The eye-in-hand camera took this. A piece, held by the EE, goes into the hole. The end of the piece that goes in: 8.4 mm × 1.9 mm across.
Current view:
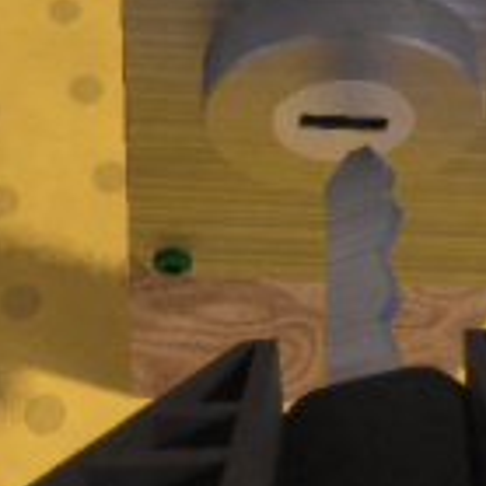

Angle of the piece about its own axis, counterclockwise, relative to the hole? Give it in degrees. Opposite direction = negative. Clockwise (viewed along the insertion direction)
42
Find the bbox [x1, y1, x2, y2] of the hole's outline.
[297, 113, 389, 131]
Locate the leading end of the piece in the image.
(363, 152)
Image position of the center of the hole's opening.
(343, 122)
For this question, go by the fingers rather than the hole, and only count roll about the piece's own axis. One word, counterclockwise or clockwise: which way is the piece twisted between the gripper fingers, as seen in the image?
counterclockwise
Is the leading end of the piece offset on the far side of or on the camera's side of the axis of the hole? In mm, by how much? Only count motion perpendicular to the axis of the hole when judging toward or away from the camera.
Far side, 3 mm
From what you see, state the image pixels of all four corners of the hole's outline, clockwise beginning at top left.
(300, 113), (389, 117), (385, 131), (297, 127)
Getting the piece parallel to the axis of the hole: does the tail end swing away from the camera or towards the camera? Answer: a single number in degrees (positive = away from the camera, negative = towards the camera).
-2
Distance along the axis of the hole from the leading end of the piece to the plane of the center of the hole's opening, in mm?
2 mm
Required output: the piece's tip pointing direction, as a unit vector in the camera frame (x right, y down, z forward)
[0.01, -0.84, 0.54]
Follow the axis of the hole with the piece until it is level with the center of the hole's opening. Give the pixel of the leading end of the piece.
(362, 135)
